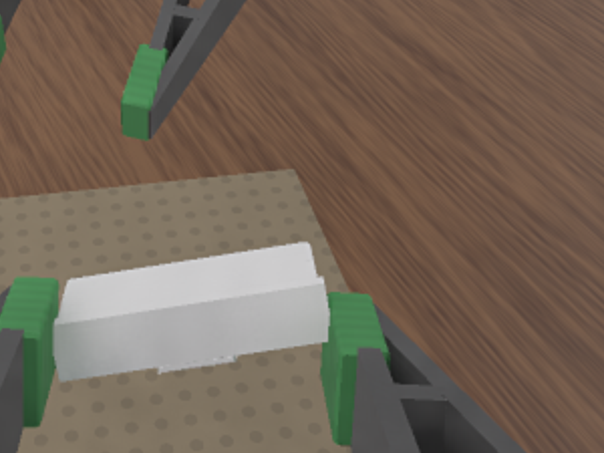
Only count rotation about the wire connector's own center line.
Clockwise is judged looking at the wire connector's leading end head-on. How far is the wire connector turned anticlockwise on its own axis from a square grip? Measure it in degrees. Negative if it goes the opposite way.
-13

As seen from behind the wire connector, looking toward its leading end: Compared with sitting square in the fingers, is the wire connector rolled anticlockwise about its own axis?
yes

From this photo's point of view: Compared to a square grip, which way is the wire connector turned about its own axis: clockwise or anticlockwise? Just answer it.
anticlockwise

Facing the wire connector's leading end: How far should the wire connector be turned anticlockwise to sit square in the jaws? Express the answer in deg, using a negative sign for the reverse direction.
13
